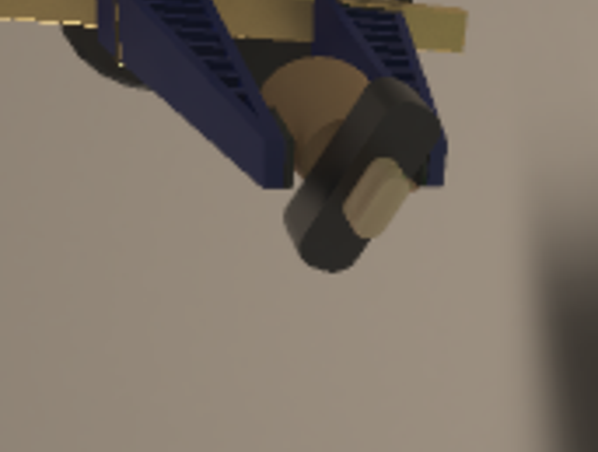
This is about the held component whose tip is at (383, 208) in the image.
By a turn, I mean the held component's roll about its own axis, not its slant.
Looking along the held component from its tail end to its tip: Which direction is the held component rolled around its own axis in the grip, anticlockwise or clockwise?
Anticlockwise

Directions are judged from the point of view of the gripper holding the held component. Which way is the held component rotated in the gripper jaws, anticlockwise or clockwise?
Anticlockwise

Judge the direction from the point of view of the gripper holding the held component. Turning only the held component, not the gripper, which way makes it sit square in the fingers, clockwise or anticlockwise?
Clockwise

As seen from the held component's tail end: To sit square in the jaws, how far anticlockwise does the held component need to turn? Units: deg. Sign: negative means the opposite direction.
-28
